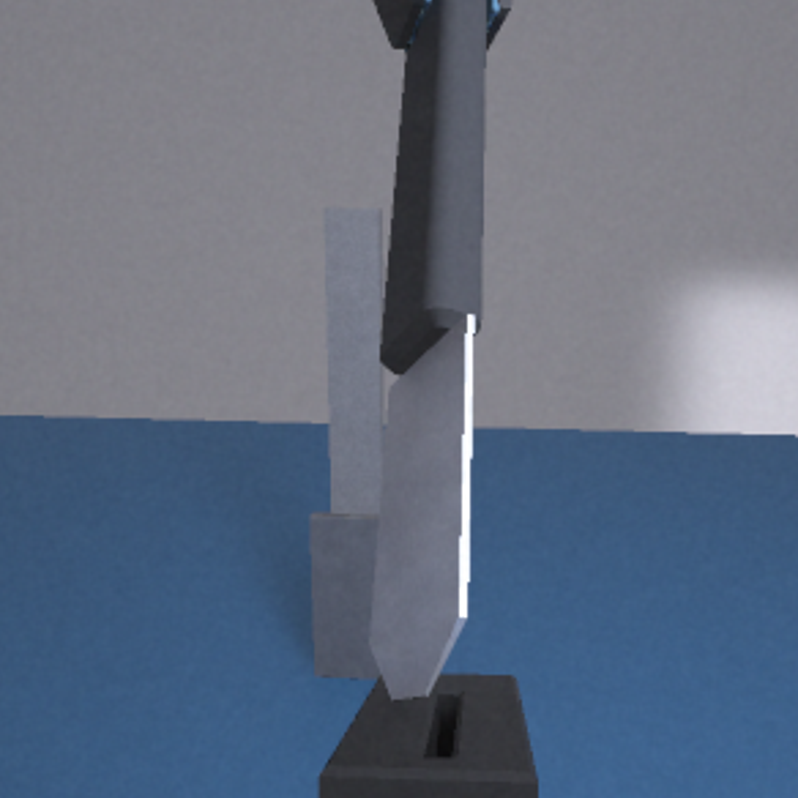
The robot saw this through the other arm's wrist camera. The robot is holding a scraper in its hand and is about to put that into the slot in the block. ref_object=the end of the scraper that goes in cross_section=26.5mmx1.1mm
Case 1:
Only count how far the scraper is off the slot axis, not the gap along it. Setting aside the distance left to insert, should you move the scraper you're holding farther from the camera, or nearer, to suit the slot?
Nearer

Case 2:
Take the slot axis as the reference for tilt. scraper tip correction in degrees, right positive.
2

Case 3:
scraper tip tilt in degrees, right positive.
-2

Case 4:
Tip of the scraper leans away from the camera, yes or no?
No

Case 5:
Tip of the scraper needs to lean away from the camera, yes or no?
Yes

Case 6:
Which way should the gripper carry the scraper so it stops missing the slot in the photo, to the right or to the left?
It should carry it to the right.

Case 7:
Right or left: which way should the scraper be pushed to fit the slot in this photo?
It should be pushed to the right.

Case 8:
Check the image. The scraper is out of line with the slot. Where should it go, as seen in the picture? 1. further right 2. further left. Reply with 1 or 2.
1
